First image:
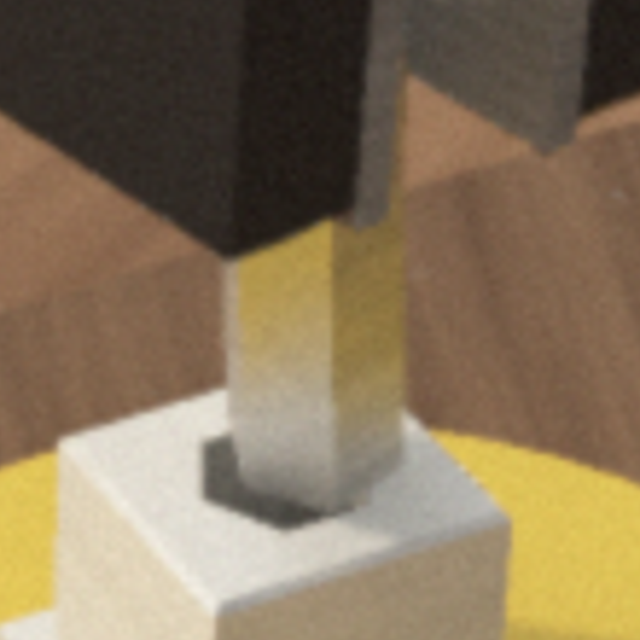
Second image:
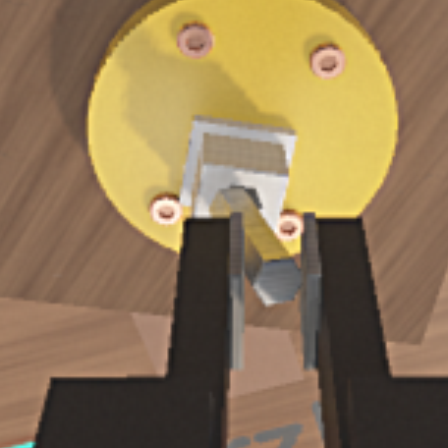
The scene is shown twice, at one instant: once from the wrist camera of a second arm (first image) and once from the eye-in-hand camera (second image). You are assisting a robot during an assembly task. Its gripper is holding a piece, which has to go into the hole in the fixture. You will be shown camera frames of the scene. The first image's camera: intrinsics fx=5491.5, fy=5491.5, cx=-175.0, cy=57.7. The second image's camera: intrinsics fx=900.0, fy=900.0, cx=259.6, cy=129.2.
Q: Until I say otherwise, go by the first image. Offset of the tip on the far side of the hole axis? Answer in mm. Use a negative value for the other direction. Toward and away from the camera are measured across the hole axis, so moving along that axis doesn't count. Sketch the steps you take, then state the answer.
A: The first image: tip at (315, 444), hole at (284, 473)
The second image: tip at (230, 206), hole at (239, 204)
Let g be the gap along the axis, d the offset away from the first image's camera, and s the offset to the right in the first image
s ≈ 1.3 mm
In the first image it looks 1.4 mm out along the axis: 0.79 g + 0.61 d = 1.4
In the second image it looks -1.5 mm across the axis (right is positive): -0.73 d - 0.69 s = -1.5
Solving: g = 1.1 mm, d = 0.8 mm
Final answer: 0.8

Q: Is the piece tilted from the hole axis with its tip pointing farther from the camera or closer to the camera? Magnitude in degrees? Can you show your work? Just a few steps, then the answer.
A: Tip at (315, 444)
10 mm back along its center line: (313, 301)
If it were straight, that would be at (326, 260)
The difference has a component of 34.7 px closer to the camera
At about 13.4 px/mm, that's 34.7 / 13.4 = 2.6 mm
Its back end leans asin(2.6 / 10) = 15° that way, so its tip points farther from the camera
Final answer: farther, 15°

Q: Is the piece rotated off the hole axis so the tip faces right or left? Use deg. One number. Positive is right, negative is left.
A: 3

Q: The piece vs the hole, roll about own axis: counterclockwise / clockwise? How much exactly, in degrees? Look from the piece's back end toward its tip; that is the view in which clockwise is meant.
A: counterclockwise, 11°

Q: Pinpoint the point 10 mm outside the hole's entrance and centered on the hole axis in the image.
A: (294, 289)

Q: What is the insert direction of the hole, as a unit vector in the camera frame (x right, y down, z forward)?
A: [0.00, 0.84, 0.55]

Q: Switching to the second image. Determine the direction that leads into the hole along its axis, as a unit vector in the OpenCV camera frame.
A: [-0.06, -0.45, 0.89]

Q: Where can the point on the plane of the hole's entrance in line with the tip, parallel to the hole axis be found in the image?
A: (230, 203)

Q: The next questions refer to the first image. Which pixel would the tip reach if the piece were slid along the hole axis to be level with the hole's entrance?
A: (314, 463)

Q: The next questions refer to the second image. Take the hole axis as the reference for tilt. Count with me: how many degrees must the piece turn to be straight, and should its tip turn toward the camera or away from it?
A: 9 degrees, toward the camera.

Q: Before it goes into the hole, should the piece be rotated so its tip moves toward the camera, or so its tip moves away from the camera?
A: It should be rotated so its tip moves toward the camera.

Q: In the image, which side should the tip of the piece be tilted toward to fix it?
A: Right

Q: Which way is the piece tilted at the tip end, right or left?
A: Left

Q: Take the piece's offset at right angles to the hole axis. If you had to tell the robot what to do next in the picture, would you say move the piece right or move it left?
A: I'd say move it right.

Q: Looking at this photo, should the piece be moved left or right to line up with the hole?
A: It should be moved right.

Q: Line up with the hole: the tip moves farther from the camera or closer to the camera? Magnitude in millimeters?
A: farther, 0.4 mm
